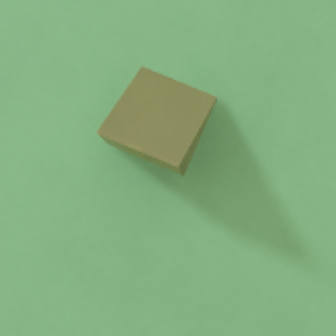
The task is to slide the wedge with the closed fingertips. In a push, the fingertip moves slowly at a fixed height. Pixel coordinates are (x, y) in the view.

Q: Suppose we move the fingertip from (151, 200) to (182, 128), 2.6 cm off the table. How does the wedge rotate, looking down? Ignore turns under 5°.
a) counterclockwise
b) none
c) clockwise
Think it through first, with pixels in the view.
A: In the view, it goes mostly up.
The center of mass is at (155, 128). Projected to the push's height, it's at (153, 124).
The push's line passes right of the center of mass.
Pushing up, right of the center of mass, turns it counterclockwise.
Answer: a
